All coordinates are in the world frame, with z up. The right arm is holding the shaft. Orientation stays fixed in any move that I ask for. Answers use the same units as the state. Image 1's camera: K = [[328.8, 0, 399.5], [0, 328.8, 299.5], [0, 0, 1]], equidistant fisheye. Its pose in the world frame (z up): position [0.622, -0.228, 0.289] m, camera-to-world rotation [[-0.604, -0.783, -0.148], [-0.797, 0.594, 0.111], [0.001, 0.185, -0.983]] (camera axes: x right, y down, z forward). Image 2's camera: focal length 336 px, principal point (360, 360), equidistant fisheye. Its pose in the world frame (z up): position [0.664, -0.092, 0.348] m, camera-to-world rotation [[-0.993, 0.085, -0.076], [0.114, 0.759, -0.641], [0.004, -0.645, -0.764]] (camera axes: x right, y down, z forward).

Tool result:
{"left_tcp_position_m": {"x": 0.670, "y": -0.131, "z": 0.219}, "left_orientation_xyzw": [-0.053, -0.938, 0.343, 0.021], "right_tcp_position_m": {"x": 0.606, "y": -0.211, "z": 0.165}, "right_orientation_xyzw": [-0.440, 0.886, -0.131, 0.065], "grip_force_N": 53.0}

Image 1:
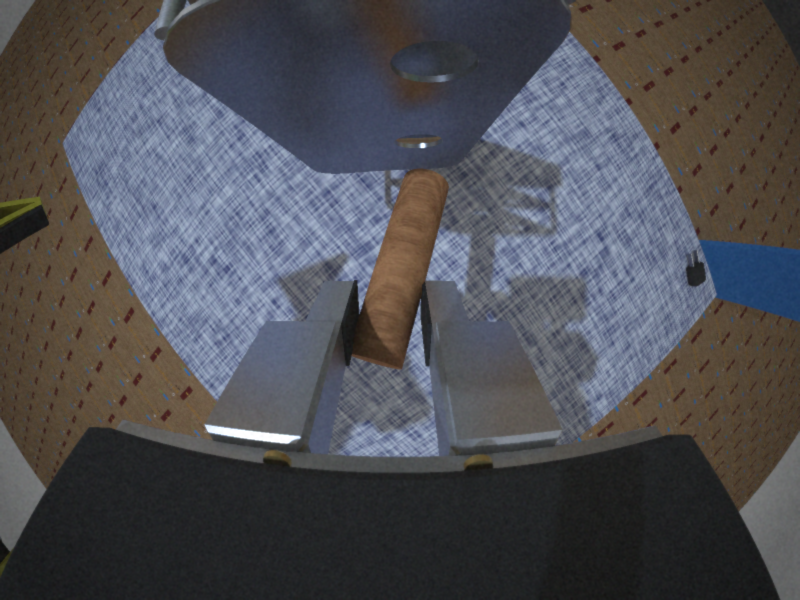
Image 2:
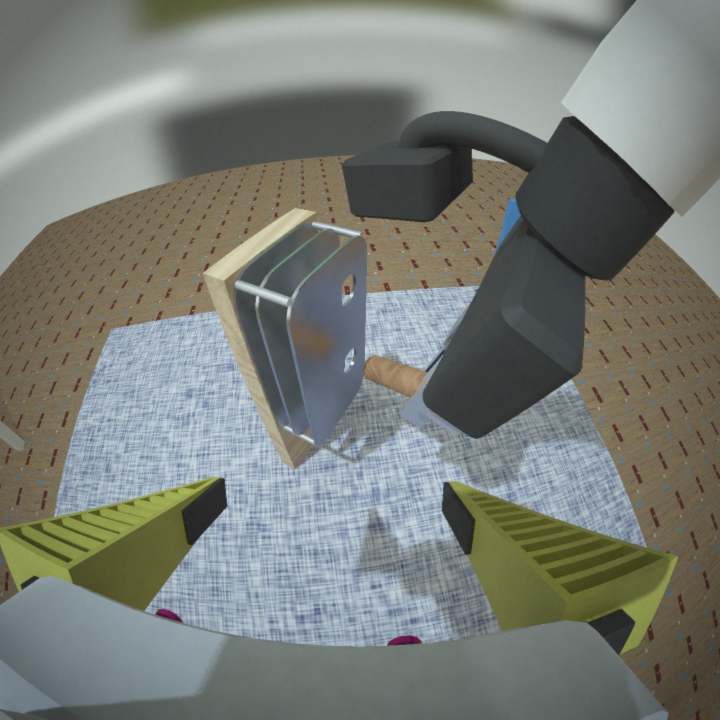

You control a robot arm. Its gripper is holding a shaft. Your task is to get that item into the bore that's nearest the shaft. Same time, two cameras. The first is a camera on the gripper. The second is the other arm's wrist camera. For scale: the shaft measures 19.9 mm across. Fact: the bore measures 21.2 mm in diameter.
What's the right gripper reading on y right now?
-0.211
